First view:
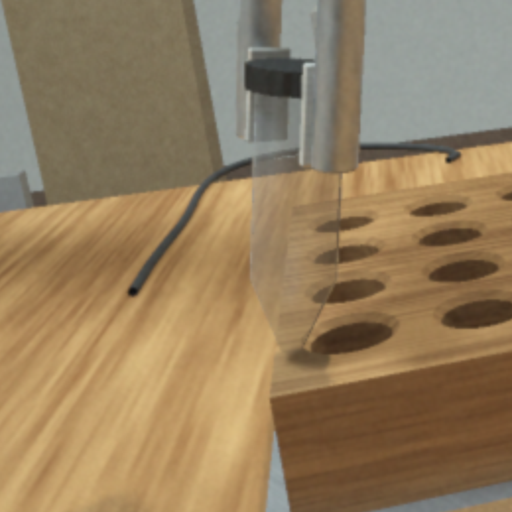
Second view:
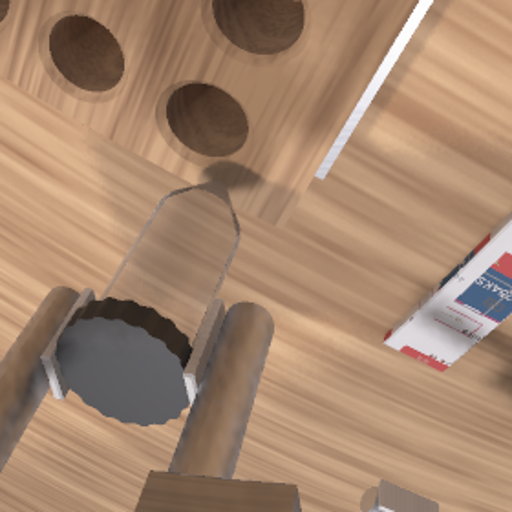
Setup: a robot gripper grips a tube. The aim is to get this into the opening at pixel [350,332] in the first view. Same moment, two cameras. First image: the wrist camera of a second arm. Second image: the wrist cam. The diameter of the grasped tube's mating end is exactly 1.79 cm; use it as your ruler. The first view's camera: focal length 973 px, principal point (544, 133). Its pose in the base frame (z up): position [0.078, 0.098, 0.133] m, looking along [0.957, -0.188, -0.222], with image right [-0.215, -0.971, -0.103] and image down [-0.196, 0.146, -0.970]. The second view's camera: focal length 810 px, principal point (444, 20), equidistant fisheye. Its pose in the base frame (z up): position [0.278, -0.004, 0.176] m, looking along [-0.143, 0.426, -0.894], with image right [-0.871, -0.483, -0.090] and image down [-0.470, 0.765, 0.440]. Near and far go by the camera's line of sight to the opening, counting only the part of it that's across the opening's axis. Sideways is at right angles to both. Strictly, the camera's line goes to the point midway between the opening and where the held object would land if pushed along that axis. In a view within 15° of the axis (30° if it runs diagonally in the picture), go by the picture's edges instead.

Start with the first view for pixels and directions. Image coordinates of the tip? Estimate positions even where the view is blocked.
(291, 349)
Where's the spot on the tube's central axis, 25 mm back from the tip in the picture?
(295, 236)
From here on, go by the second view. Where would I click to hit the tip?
(217, 189)
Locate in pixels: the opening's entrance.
(203, 125)
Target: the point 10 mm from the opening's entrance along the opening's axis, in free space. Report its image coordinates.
(187, 153)
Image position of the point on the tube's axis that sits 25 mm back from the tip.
(184, 251)
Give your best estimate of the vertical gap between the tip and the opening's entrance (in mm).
2
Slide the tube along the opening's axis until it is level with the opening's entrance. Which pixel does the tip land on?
(220, 183)
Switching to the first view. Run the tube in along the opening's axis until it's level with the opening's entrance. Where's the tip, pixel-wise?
(292, 358)
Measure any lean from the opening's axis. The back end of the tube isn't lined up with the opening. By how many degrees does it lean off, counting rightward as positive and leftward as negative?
+11°
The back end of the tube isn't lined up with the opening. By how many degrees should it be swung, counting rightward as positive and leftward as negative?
-11°
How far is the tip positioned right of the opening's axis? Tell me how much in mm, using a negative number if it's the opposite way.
-13
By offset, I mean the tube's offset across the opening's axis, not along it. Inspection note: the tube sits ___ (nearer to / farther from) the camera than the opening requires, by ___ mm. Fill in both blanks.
Nearer to, 8 mm
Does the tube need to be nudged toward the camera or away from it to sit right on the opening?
Away from it
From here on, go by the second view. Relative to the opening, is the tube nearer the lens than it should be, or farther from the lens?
Farther
